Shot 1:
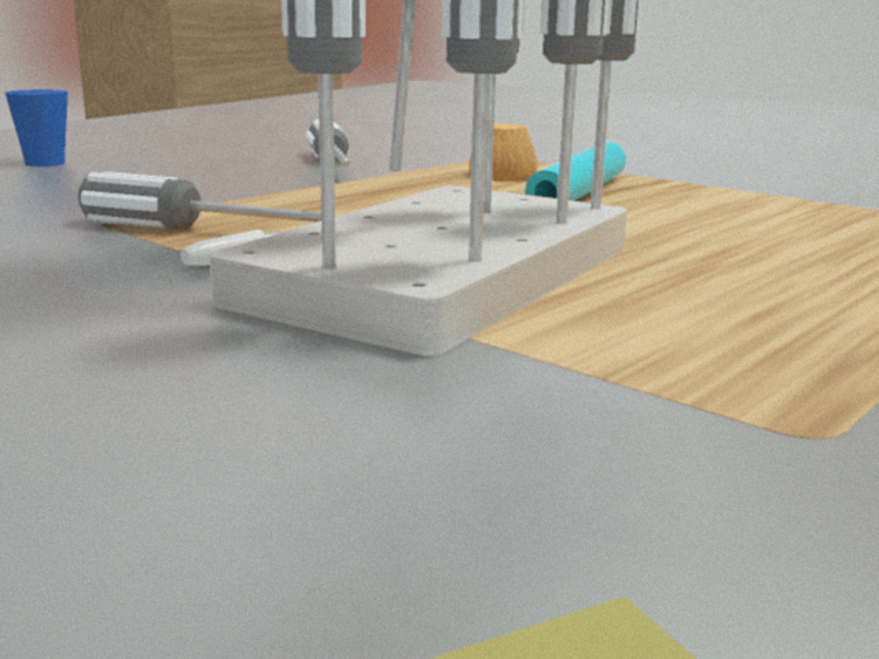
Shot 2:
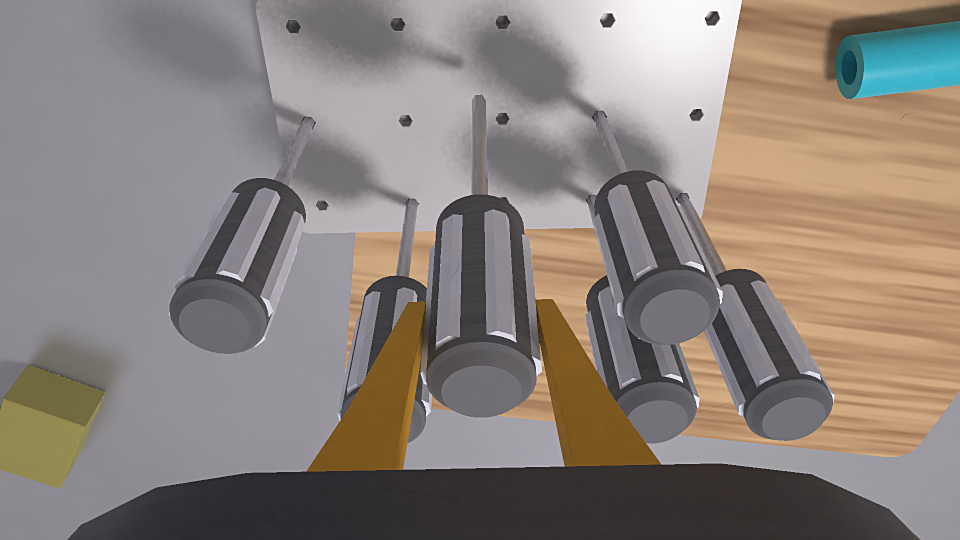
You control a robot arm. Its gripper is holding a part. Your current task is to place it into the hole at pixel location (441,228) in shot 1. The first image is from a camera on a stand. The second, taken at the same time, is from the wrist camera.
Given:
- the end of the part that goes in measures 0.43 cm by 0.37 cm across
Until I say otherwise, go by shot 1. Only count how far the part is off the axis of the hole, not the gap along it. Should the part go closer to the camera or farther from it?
Closer
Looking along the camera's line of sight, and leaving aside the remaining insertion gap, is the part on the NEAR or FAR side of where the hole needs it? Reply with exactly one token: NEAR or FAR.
FAR
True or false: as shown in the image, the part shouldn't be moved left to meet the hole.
True
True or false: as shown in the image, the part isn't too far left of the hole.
False
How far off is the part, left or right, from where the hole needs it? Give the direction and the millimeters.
17 mm left
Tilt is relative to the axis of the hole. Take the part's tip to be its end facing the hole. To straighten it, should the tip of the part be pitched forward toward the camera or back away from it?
The tip should be pitched forward toward the camera.
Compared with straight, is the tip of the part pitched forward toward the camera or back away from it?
The tip is pitched back away from the camera.
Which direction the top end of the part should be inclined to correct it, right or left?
It should be inclined to the left.
